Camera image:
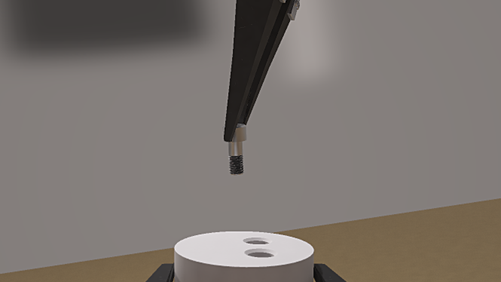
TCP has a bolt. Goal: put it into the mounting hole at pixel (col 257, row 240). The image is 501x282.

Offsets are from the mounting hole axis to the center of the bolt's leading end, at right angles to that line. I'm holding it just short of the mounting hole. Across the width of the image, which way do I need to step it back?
To the right.
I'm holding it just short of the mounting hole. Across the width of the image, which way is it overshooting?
To the left.
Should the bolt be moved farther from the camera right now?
No
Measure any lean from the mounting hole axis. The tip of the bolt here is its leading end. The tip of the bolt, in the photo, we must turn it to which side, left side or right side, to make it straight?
left
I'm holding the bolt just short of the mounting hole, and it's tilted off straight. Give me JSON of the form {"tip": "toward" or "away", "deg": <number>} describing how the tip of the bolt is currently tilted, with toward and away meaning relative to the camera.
{"tip": "away", "deg": 12}
